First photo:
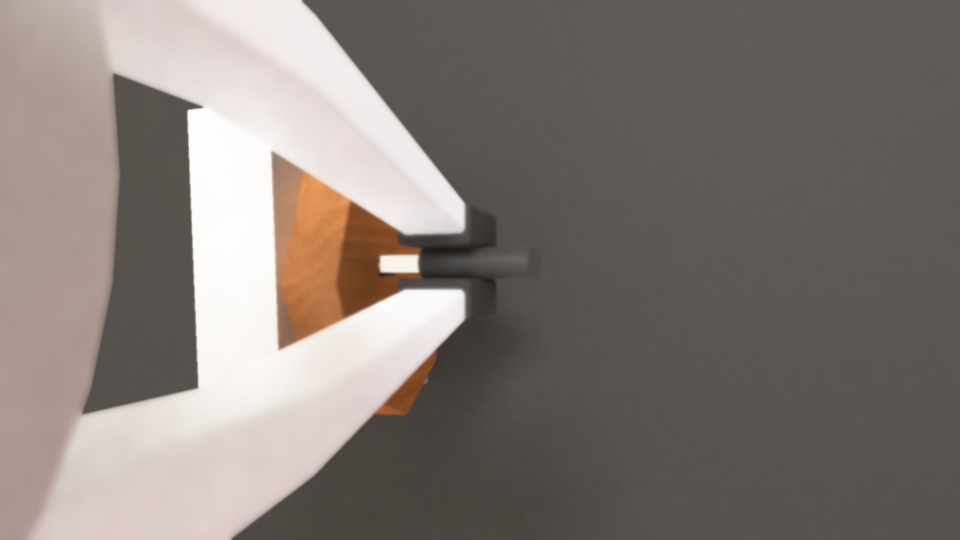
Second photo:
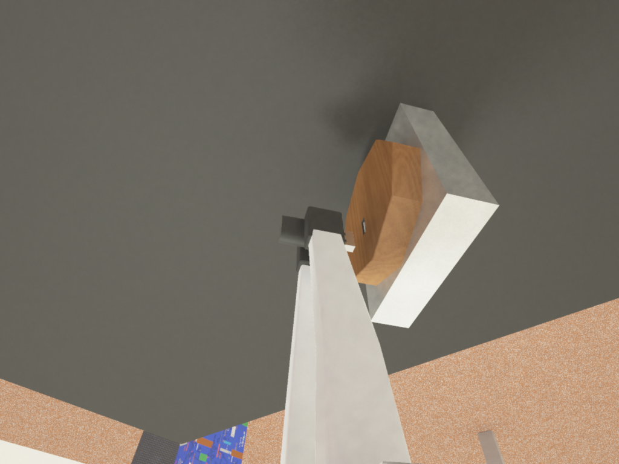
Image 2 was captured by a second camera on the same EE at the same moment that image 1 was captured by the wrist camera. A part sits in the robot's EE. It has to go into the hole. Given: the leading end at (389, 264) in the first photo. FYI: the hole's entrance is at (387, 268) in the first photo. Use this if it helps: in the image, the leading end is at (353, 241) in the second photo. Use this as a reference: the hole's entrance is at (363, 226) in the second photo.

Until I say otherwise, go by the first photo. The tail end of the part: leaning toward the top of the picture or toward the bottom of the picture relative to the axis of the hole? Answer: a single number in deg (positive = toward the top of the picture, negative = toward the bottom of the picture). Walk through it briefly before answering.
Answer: Leading end at (389, 264)
30 mm back along its center line: (494, 263)
If it were straight, that would be at (496, 260)
The difference has a component of 2.8 px toward the bottom of the picture
At about 3.83 px/mm, that's 2.8 / 3.83 = 0.7 mm
Its tail end leans asin(0.7 / 30) = 1° that way, so its leading end points toward the top of the picture
Answer: -1

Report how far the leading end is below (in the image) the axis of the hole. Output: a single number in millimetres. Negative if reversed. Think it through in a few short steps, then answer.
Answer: Leading end at (389, 264), hole at (387, 268)
Gap along the axis ≈ 7.4 mm
Pushed straight in, it lands at (364, 265)
Its miss has a component of 3.5 px toward the top of the picture
Scale that way ≈ 3.43 px/mm
Offset = 3.5 / 3.43 = 1.0 mm
Answer: -1.0

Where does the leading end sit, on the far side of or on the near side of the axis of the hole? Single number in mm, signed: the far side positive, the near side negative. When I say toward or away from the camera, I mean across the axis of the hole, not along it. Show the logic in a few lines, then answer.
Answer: The first photo: leading end at (389, 264), hole at (387, 268)
The second photo: leading end at (353, 241), hole at (363, 226)
Let g be the gap along the axis, d the offset away from the first photo's camera, and s the offset downward in the first photo
s ≈ -1.0 mm
In the first photo it looks 0.7 mm out along the axis: 0.92 g + 0.4 d = 0.7
In the second photo it looks 9.7 mm across the axis (down is positive): -0.58 d - 0.82 s = 9.7
Solving: g = 7.4 mm, d = -15.3 mm
Answer: -15.3

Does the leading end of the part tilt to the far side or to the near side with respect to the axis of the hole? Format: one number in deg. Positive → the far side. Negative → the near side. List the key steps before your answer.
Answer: If it were straight, the part would be seen about 67° from end-on
It's seen about 64° from end-on
Its tail end leans 67 - 64 = 3° to the near side, so its leading end points to the far side
Answer: +3

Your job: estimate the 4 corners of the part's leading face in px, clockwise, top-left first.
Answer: (379, 255), (399, 257), (399, 273), (379, 272)

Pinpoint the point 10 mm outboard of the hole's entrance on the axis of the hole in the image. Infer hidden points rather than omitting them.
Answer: (418, 267)

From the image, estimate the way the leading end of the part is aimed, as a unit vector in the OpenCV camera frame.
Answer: [-0.96, 0.00, 0.29]

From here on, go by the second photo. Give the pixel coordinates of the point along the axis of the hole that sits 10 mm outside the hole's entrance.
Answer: (347, 222)

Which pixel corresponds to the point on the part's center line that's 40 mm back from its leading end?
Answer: (281, 228)

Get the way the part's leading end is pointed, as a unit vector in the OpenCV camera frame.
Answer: [0.97, 0.18, 0.17]

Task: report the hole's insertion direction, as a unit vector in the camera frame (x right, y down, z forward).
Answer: [0.97, 0.19, 0.12]

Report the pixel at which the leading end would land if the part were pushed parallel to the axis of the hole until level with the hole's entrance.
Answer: (365, 244)
